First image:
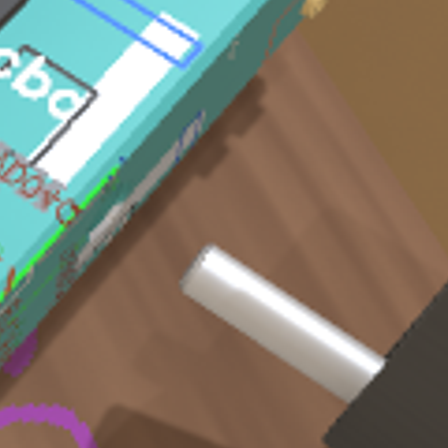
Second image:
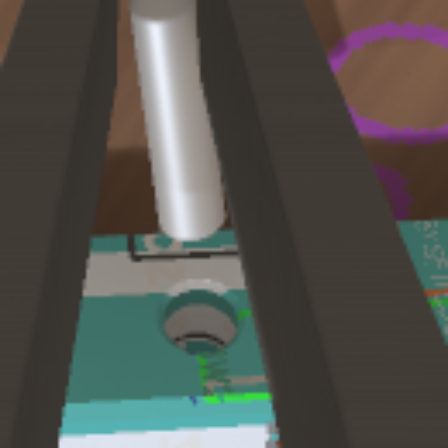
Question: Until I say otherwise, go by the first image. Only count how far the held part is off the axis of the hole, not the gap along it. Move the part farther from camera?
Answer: No
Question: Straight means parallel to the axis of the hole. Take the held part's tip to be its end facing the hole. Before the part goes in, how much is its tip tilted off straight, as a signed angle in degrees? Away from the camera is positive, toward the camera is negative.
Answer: -14°
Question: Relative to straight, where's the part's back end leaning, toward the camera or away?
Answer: It's leaning away from the camera.
